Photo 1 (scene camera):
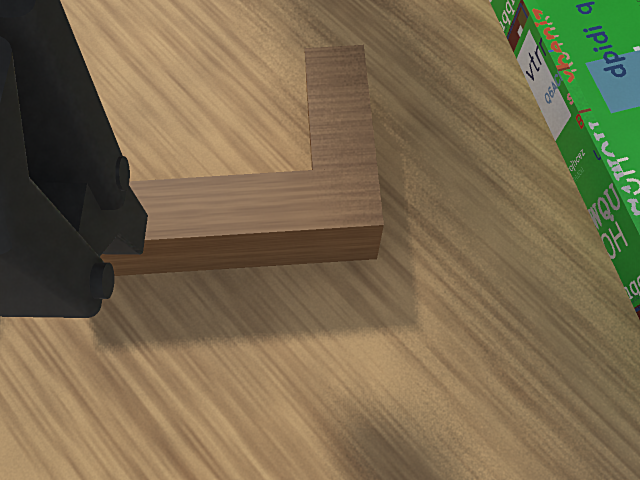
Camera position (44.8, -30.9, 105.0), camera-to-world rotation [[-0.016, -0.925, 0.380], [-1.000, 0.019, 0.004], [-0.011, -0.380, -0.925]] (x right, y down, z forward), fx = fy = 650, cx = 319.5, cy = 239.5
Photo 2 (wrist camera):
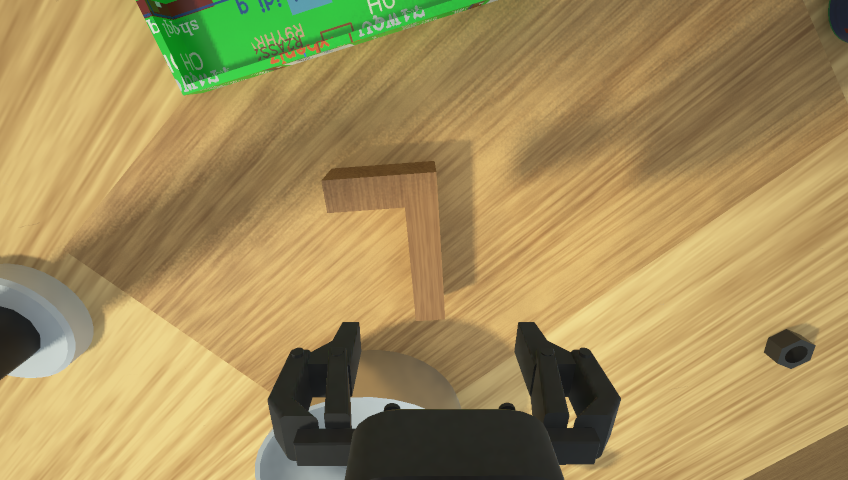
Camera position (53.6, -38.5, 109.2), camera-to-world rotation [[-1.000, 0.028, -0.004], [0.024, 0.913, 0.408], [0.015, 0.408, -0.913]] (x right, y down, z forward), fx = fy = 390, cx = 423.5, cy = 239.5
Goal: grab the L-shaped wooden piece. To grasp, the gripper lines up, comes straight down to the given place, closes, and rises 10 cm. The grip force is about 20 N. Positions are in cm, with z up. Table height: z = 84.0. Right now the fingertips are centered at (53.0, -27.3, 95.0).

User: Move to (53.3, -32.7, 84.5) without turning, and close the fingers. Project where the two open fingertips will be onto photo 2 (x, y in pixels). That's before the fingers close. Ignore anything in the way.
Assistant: (369, 163) and (479, 164)

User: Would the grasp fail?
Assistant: Yes.

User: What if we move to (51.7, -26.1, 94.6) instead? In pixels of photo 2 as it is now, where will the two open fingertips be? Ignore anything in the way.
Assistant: (392, 351) and (540, 351)

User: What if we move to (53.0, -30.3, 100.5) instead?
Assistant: (324, 374) and (567, 374)
